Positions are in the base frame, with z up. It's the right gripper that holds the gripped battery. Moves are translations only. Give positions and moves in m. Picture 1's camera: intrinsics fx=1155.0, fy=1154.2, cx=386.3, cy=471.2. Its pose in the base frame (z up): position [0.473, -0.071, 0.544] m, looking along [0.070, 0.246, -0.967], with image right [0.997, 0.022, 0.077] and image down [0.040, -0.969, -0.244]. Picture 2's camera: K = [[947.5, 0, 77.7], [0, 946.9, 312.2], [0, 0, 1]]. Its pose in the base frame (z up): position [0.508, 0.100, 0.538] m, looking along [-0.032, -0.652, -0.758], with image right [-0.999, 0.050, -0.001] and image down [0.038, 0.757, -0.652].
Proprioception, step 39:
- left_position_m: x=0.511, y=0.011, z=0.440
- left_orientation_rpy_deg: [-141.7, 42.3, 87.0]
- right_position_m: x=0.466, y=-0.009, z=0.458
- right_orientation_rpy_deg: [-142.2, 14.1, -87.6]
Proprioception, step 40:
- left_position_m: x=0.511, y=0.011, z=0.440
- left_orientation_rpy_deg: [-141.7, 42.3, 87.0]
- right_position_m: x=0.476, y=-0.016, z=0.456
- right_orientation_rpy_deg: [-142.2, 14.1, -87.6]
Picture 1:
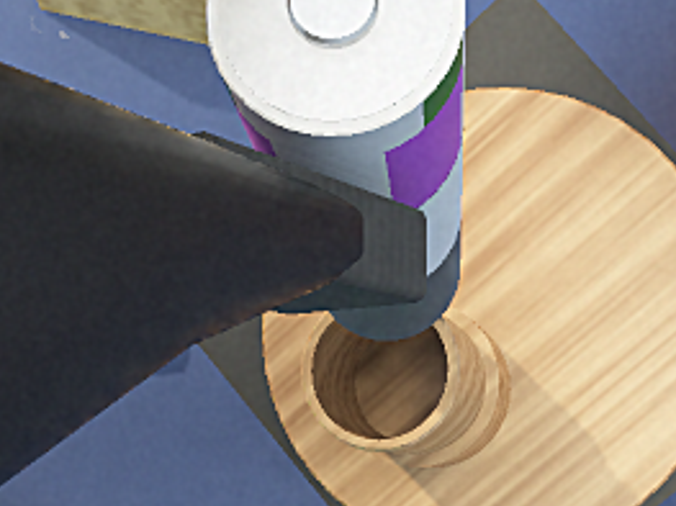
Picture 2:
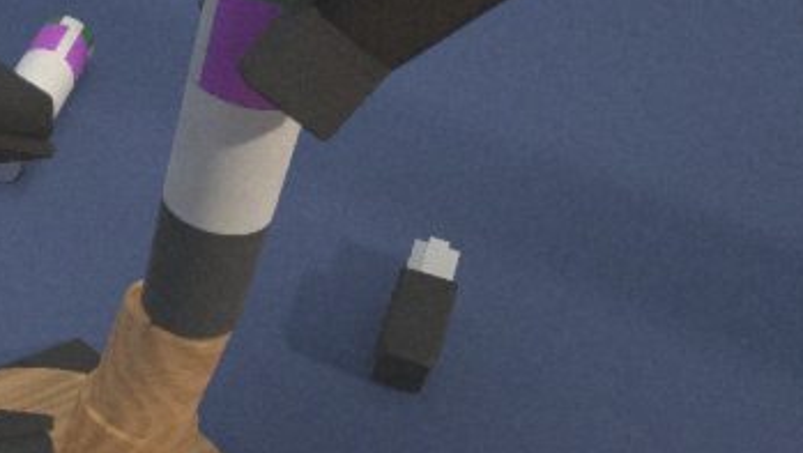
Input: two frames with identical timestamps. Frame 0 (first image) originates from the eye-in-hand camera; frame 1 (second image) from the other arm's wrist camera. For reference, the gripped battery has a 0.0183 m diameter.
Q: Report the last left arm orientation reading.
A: [-141.7, 42.3, 87.0]
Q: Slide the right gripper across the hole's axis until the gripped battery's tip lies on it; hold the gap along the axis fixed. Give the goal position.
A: x=0.473, y=-0.027, z=0.452
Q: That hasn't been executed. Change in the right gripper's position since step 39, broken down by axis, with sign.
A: x=0.010, y=-0.007, z=-0.002
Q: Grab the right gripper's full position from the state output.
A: x=0.476, y=-0.016, z=0.456
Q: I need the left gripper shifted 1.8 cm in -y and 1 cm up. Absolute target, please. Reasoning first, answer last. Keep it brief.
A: Now at x=0.511, y=0.011, z=0.440
Move by x=0.000, y=-0.018, z=0.010
x: 0.511 + 0.000 = 0.511
y: 0.011 - 0.018 = -0.007
z: 0.440 + 0.010 = 0.450
Answer: x=0.511, y=-0.007, z=0.450
